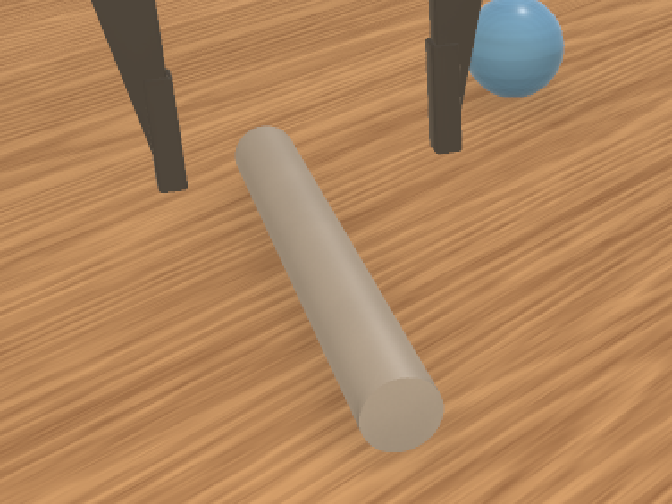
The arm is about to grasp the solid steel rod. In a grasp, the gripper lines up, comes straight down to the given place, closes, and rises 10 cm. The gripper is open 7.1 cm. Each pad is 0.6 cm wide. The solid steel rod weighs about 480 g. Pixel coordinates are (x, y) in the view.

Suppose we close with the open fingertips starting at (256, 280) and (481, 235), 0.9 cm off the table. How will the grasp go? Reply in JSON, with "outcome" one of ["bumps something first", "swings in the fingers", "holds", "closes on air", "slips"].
{"outcome": "holds"}
